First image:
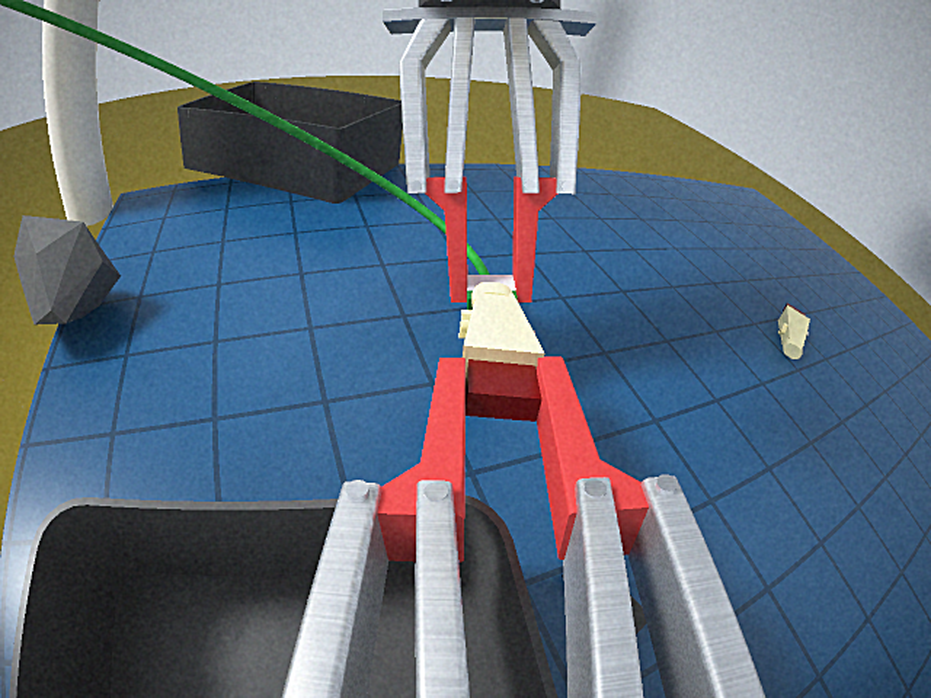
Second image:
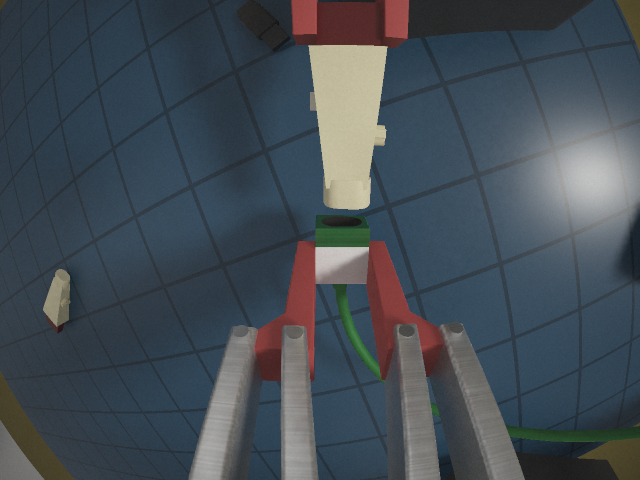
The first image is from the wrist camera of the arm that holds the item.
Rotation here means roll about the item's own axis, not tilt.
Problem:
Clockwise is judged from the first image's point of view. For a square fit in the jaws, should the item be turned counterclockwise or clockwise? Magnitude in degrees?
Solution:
counterclockwise, 7 deg
